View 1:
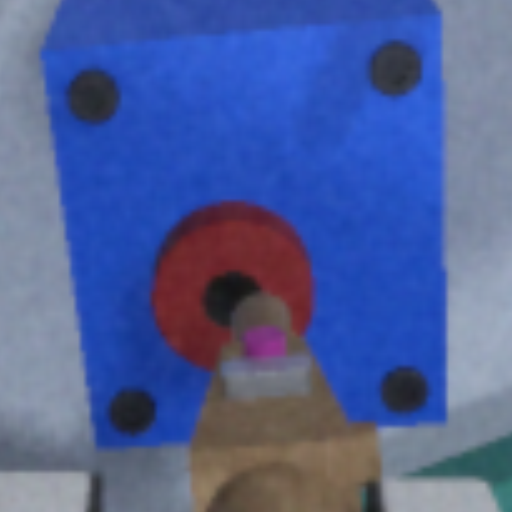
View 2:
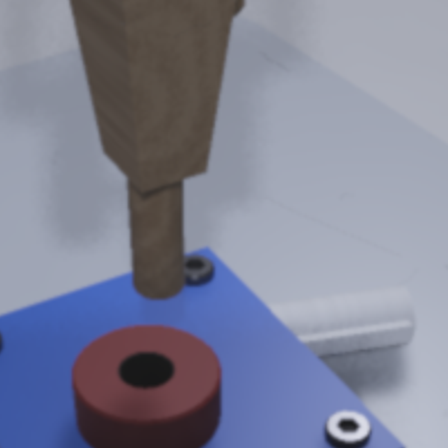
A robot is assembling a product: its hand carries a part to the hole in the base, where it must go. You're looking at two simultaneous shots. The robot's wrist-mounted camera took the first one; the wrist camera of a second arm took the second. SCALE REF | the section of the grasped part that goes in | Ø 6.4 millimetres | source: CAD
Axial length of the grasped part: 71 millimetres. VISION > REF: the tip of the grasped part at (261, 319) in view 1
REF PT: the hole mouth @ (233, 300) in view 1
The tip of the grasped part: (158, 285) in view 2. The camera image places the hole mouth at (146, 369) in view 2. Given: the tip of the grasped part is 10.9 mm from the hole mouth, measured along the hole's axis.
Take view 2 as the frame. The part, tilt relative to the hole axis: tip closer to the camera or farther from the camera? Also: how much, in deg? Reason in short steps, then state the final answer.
If it were straight, the part would be seen about 54° from end-on
It's seen about 54° from end-on
Its back end leans 54 - 54 = 0°
Answer: 0°

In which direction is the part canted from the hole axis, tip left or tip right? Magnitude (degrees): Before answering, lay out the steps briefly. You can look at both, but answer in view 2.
Tip at (158, 285)
30 mm back along its center line: (150, 45)
If it were straight, that would be at (150, 45)
The difference has a component of 0.0 px right
At about 9.76 px/mm, that's 0.0 / 9.76 = 0.0 mm
Its back end leans asin(0.0 / 30) = 0° that way
Answer: 0°

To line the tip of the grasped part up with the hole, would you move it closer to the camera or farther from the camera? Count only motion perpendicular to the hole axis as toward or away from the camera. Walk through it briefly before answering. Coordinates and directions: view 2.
View 2: tip at (158, 285), hole at (146, 369)
View 1: tip at (261, 319), hole at (233, 300)
Let g be the gap along the axis, d the offset away from view 2's camera, and s the offset to the right in view 2
s ≈ 2.0 mm
In view 2 it looks 10.3 mm out along the axis: 0.76 g + 0.65 d - 0.01 s = 10.3
In view 1 it looks 2.2 mm out along the axis: 0.37 g - 0.85 d + 0.38 s = 2.2
Solving: g = 11.0 mm, d = 3.1 mm
Answer: Closer
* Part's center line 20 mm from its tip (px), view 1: (267, 396)
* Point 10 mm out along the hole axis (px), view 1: (234, 334)
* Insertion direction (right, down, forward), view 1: [0.01, -0.49, 0.87]
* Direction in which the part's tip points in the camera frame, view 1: [0.01, -0.49, 0.87]
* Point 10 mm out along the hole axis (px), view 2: (143, 307)
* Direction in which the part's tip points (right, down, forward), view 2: [-0.01, 0.68, 0.74]
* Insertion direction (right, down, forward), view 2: [-0.01, 0.68, 0.74]
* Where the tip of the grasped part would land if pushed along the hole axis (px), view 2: (161, 353)
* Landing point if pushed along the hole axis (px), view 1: (258, 283)
